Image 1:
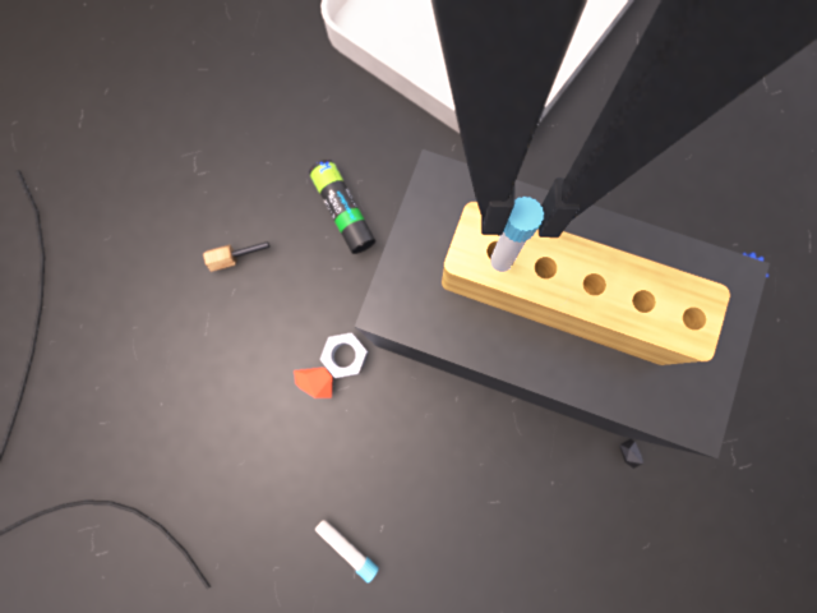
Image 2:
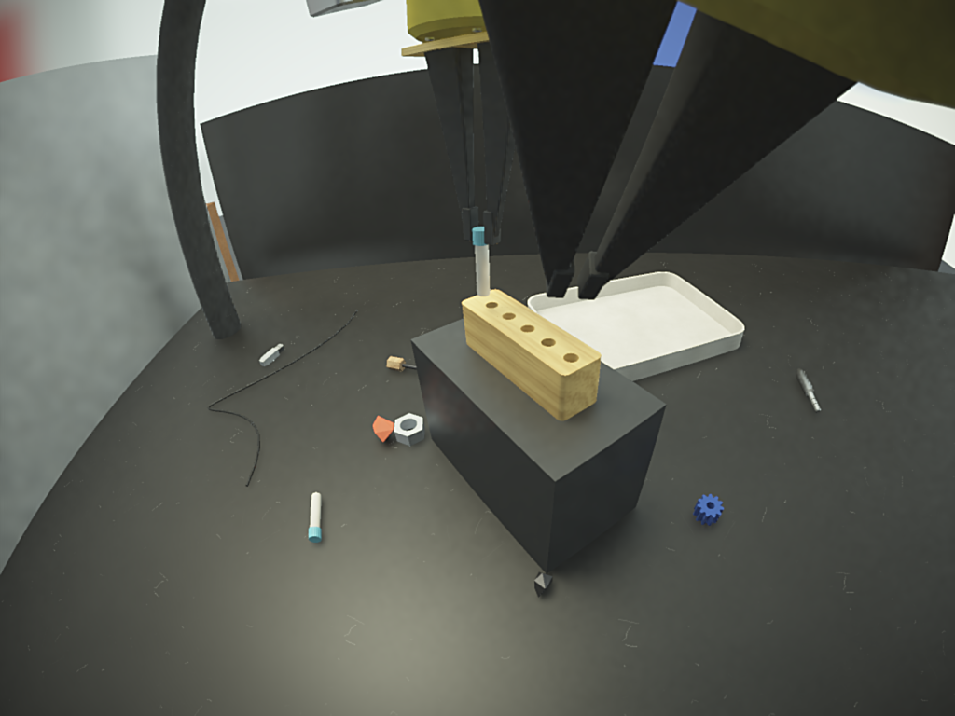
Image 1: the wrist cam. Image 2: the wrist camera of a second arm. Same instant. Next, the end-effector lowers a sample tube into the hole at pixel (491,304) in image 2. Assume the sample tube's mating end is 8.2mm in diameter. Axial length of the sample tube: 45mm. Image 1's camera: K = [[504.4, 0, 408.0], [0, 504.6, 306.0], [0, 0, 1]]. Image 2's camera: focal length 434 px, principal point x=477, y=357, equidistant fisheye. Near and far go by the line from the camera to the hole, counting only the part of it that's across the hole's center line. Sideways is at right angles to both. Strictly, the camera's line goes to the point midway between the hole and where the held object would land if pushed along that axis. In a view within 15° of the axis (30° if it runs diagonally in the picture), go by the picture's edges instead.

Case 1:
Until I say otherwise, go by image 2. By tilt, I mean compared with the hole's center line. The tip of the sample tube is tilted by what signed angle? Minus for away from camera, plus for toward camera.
+3°

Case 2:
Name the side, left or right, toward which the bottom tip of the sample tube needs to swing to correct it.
right

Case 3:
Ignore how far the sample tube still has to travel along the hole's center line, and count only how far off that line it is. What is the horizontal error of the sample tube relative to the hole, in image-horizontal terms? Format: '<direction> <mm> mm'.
left 4.8 mm

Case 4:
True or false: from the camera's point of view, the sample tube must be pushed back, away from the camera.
True

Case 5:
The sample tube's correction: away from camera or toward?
Away from the camera.
